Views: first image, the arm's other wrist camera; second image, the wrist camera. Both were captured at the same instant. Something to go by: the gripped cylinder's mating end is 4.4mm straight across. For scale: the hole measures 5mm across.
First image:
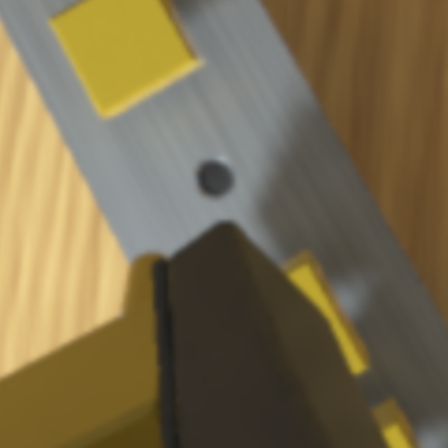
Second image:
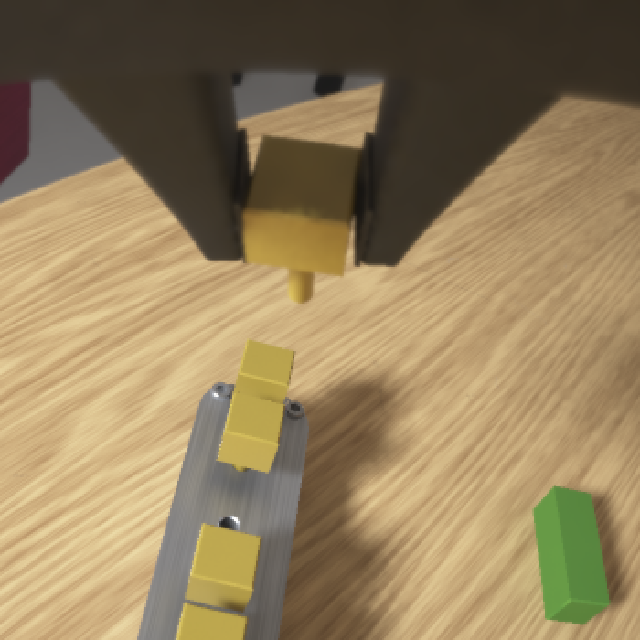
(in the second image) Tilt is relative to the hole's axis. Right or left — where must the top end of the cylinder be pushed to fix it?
It must be pushed to the right.
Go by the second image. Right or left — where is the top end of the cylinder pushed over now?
It is pushed over to the left.
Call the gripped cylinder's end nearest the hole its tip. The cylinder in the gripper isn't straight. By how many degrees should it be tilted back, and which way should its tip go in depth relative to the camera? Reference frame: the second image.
22°, tip toward the camera
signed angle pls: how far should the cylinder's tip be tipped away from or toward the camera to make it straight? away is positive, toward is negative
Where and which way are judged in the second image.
-22°
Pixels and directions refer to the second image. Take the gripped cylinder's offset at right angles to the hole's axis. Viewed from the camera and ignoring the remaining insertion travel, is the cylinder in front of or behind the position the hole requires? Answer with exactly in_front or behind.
in_front
